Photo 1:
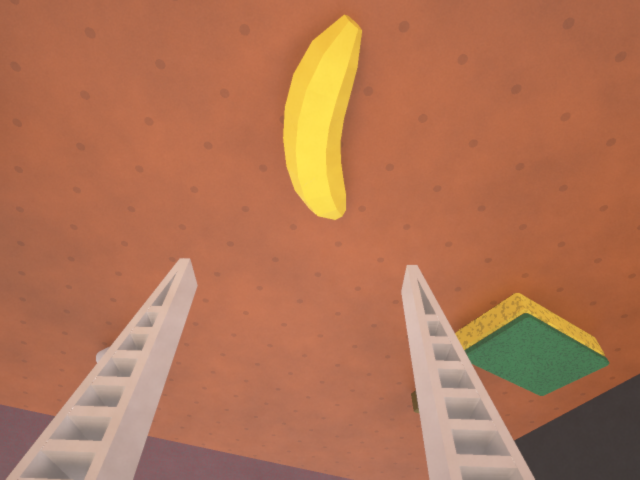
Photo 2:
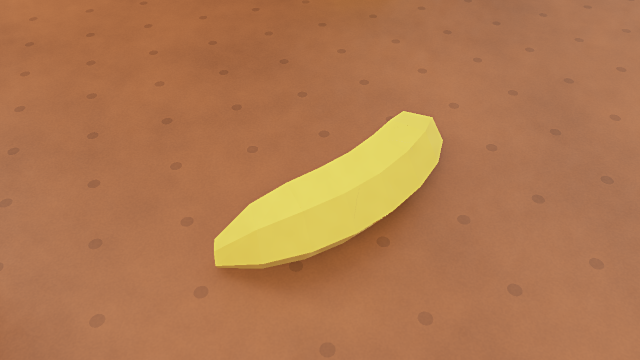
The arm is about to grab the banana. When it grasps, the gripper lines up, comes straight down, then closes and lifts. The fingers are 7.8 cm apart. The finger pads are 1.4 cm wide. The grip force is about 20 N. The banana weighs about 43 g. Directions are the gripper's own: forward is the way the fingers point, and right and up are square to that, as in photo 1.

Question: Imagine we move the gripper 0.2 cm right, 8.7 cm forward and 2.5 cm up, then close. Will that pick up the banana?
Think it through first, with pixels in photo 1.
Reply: Open fingertips: [235, 111] and [392, 115]
Their height above the table: 0.9 cm
Way in: clear.
The fingers overlap it by 1.6 cm from their tips.
Width at the pads: 3.0 cm
Once gripped, the pads press on it about 5° from head-on.
Weight: about 43 g
Center of mass: [319, 138], 1.3 cm horizontally from the middle of where it's gripped
The pads can hold that.
Answer: Yes
